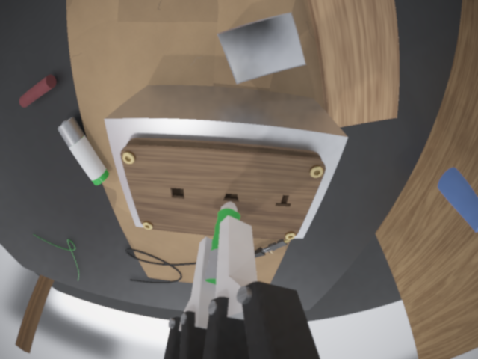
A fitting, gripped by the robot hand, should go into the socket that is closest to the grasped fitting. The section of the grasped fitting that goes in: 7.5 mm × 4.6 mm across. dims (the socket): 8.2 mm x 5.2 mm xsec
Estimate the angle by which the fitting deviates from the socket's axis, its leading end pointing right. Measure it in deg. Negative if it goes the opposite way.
6
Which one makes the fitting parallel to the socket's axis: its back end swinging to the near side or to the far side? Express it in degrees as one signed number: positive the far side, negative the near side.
-8
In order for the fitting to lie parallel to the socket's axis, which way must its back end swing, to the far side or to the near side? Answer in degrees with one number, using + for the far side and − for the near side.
-8
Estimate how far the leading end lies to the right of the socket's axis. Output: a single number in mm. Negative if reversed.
0.0
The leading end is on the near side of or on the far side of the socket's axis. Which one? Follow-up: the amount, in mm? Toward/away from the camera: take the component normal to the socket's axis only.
0.0 mm
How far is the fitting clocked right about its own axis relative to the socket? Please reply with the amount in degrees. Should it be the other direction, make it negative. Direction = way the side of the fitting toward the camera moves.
37
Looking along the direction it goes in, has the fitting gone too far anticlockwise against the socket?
No
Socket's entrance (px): [231, 197]
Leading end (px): [231, 203]
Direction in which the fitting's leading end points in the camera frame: [0.12, -0.72, 0.68]
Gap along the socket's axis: 4.3 mm
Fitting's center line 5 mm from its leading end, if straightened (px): [230, 211]
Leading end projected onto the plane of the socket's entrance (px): [231, 197]
